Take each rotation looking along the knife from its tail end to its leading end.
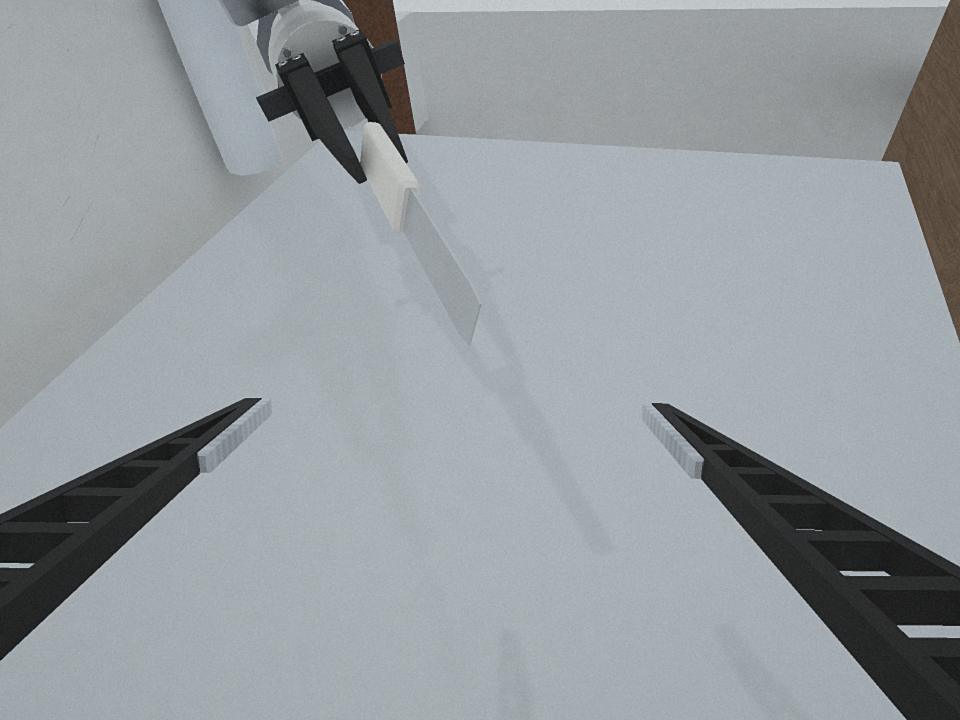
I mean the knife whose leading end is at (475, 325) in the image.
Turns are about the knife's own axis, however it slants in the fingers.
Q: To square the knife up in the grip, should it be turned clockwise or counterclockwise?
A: clockwise
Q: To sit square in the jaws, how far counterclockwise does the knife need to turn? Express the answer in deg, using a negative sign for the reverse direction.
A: -29
